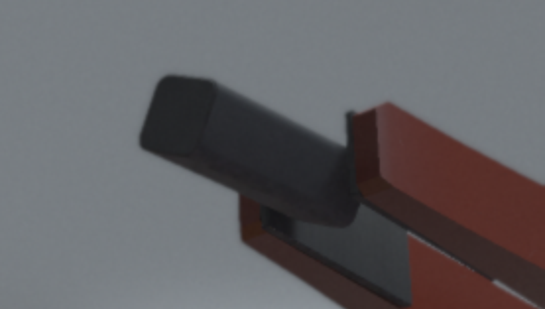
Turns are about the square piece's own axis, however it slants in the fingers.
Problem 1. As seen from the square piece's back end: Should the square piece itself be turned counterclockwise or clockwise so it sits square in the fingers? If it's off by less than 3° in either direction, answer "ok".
Clockwise
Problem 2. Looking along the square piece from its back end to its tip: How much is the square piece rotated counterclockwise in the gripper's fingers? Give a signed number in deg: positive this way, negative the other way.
28
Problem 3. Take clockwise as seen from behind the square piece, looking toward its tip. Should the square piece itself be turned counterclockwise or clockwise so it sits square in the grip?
Clockwise
